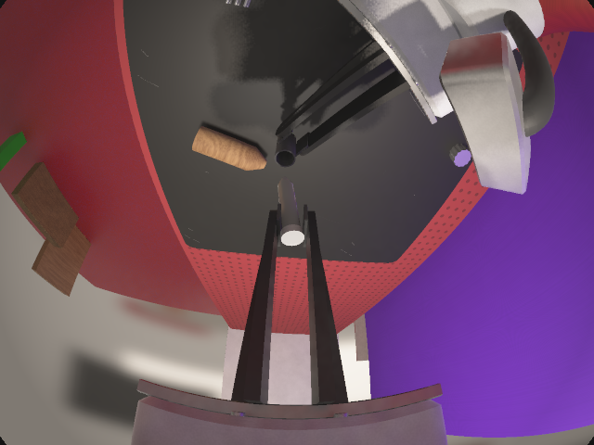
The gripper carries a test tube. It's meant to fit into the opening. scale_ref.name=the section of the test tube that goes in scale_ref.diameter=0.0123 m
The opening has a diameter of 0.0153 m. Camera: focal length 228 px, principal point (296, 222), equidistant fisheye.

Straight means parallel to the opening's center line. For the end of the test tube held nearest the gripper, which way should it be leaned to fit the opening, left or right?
left
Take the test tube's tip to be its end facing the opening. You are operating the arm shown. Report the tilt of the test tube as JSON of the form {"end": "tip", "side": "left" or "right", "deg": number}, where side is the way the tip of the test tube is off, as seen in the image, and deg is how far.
{"end": "tip", "side": "left", "deg": 7}
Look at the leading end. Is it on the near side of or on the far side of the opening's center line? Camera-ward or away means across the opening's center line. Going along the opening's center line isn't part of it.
Far side
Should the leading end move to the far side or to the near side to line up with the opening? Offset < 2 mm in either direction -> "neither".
Near side
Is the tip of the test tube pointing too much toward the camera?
No
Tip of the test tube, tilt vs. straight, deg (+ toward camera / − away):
-5°
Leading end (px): (284, 178)
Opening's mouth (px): (285, 158)
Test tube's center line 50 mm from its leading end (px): (290, 221)
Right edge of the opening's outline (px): (294, 159)
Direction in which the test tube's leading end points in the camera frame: [-0.12, -0.72, 0.69]
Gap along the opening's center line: 11.3 mm
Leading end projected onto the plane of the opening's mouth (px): (285, 169)
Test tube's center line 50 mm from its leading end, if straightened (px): (280, 225)
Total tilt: 9 degrees
